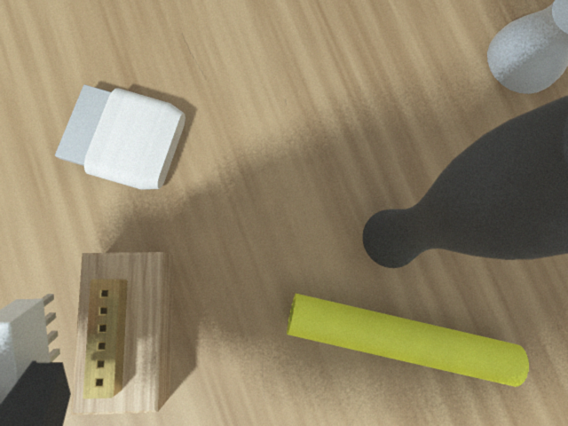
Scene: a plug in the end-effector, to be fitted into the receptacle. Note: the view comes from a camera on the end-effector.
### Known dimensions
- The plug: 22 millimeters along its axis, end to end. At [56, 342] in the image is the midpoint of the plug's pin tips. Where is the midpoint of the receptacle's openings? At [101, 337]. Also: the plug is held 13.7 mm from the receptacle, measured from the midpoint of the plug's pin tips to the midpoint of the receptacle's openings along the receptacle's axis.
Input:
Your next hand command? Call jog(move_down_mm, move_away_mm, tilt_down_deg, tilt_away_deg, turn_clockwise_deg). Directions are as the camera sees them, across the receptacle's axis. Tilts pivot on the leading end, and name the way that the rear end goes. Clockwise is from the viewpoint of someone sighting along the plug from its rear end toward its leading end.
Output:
jog(2.3, -6.2, -20, -7, 0)

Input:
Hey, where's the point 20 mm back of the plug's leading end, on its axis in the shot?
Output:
[8, 388]

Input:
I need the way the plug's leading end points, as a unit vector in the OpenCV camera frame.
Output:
[-0.04, -0.18, 0.98]

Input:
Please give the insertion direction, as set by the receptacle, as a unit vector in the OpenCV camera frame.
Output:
[-0.05, 0.17, 0.98]

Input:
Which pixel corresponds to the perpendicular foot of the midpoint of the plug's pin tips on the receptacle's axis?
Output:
[81, 343]

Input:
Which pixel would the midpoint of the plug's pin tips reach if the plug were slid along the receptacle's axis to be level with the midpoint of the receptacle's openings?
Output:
[78, 336]
